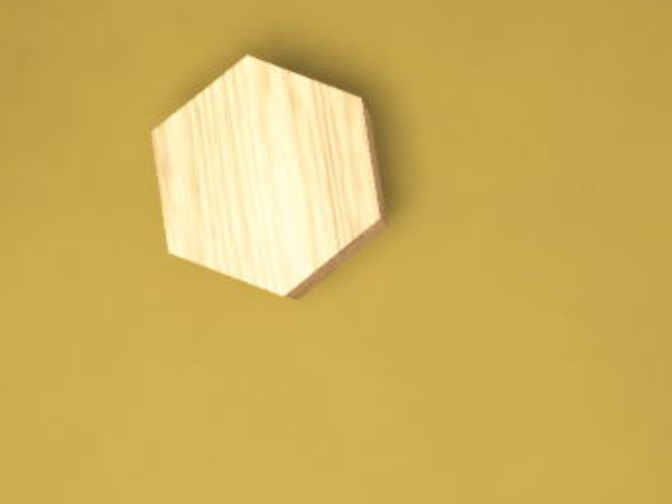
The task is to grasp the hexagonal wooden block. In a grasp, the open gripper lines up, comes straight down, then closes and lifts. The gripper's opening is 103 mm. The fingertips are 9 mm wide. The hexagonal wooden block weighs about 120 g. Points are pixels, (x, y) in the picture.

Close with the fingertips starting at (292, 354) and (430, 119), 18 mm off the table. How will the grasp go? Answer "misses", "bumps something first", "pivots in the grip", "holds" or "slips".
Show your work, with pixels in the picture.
Way in: clear.
The fingers overlap it by 20 mm from their tips.
They meet a corner or a slope.
That's too steep for friction to hold.
Answer: slips
